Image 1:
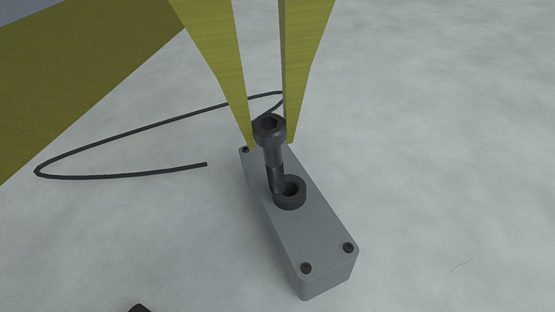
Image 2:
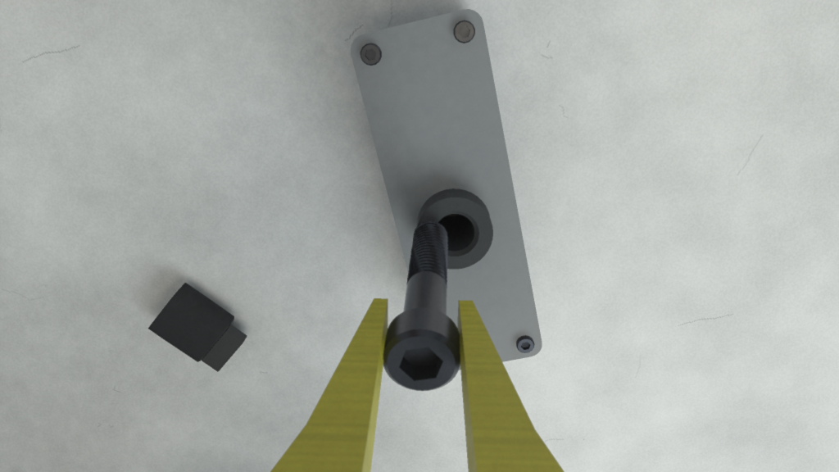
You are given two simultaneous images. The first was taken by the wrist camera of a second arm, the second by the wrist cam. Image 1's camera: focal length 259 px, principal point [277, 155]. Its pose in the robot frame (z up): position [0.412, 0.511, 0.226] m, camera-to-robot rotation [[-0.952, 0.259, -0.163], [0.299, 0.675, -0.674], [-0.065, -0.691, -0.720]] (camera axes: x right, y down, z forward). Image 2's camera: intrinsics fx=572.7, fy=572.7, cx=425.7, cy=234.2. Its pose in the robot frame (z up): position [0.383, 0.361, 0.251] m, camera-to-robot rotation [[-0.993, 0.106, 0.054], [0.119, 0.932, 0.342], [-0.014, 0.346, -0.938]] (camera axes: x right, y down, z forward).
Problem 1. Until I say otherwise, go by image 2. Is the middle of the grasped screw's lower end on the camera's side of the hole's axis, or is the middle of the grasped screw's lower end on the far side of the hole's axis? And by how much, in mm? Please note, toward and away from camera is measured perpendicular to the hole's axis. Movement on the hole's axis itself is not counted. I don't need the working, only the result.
0.5 mm to the camera's side
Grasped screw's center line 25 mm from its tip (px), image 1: [274, 163]
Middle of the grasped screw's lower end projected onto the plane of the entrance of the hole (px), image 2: [430, 233]
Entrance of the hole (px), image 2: [454, 234]
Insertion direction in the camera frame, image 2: [0.01, -0.35, 0.94]
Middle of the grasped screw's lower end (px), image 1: [277, 187]
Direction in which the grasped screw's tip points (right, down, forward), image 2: [0.04, -0.45, 0.89]
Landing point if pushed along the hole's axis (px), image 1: [277, 189]
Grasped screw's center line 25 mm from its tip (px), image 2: [427, 281]
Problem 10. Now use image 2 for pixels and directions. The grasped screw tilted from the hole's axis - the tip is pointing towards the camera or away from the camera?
Towards
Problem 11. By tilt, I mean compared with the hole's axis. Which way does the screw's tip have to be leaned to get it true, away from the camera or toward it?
Away
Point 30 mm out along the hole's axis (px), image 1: [286, 154]
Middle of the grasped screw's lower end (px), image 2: [430, 235]
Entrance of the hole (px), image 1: [288, 187]
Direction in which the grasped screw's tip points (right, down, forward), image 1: [0.07, 0.60, 0.79]
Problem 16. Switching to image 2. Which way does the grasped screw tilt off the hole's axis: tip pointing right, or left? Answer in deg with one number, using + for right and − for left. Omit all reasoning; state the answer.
2
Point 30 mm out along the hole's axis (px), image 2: [458, 277]
